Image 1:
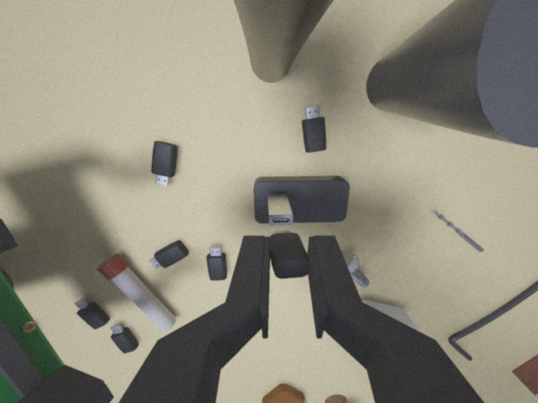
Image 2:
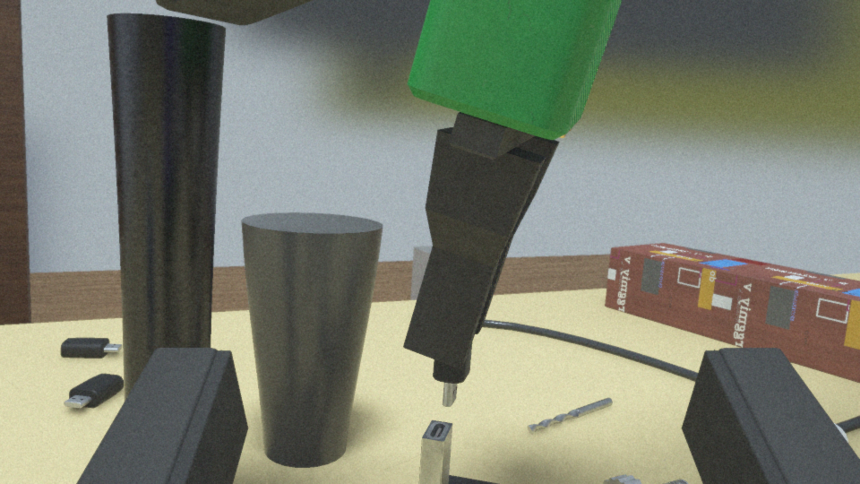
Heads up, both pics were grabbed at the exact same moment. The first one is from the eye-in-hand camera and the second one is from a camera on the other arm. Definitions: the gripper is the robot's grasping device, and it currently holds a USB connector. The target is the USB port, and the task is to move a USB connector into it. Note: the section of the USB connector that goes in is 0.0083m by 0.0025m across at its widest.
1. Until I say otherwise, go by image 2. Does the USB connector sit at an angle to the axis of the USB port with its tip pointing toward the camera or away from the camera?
Toward
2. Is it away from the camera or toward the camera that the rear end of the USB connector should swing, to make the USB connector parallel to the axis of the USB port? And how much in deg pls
Toward, 4°
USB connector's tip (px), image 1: [281, 233]
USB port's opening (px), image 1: [280, 220]
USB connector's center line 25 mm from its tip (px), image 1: [291, 266]
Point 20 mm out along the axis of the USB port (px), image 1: [284, 241]
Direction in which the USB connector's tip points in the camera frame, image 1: [-0.12, -0.34, 0.93]
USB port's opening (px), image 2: [437, 430]
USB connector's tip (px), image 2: [449, 402]
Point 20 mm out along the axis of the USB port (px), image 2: [442, 357]
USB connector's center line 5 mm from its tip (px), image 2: [450, 383]
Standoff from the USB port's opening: 8.3 mm
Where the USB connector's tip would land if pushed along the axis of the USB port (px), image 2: [447, 432]
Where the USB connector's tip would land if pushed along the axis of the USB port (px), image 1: [280, 224]
